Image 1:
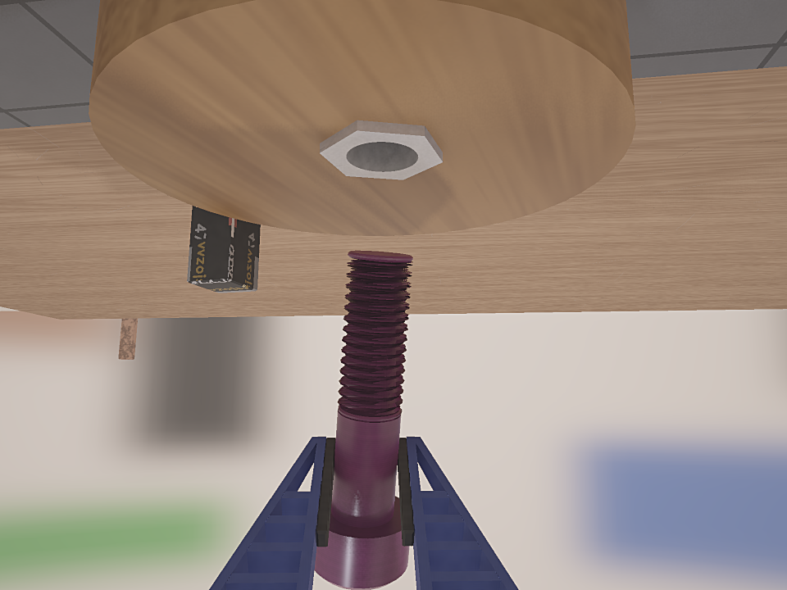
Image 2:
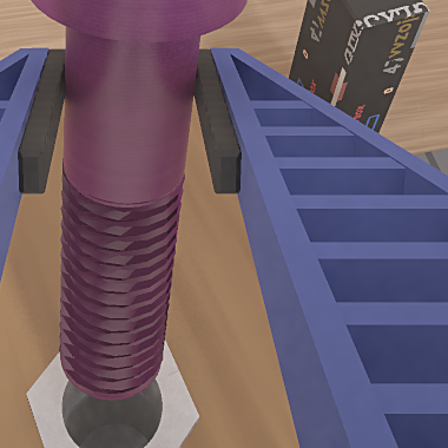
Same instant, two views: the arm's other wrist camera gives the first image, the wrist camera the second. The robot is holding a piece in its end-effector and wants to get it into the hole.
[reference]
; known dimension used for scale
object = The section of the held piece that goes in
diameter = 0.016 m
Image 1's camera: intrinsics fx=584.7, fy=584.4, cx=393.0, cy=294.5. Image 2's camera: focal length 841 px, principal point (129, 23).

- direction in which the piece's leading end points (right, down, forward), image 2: [-0.06, 0.85, 0.52]
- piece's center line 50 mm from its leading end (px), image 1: (366, 456)
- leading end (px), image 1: (380, 253)
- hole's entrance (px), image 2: (112, 404)
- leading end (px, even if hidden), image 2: (110, 355)

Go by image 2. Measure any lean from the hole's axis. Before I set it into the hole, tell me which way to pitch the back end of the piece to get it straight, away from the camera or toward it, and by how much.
Toward the camera by 18°

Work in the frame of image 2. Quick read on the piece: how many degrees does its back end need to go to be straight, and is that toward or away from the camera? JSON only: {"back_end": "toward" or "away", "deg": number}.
{"back_end": "toward", "deg": 18}

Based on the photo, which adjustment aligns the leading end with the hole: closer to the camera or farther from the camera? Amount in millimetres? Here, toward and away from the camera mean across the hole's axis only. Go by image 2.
0 mm
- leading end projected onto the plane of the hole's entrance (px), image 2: (113, 402)
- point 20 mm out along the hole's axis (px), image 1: (381, 237)
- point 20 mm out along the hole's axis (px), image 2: (110, 366)
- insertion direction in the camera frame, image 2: [0.00, 0.64, 0.77]
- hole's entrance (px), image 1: (382, 157)
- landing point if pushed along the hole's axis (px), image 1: (381, 158)
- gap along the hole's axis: 24 mm

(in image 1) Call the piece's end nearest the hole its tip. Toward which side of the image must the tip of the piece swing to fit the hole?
Left

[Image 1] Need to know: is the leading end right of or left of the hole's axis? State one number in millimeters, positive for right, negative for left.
0
